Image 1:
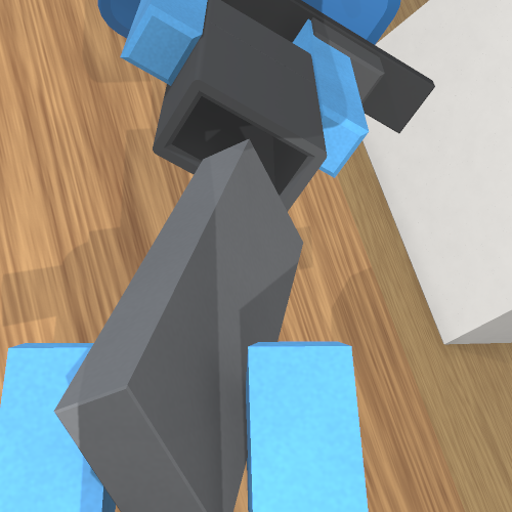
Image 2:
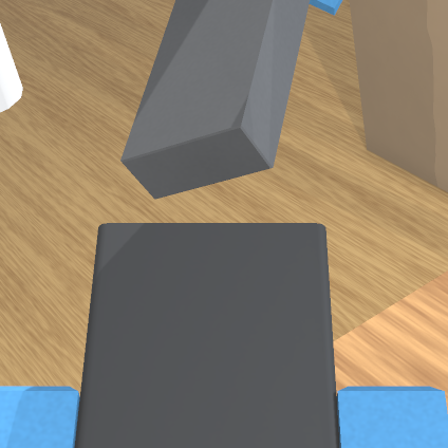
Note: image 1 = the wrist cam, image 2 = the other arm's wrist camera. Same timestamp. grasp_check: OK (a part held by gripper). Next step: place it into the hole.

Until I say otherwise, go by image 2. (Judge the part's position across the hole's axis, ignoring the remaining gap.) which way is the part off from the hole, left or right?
left
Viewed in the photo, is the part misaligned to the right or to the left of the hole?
Left
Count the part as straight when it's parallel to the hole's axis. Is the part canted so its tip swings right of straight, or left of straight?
Left
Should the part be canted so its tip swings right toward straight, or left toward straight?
Right
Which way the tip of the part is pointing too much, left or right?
It points too much to the left.
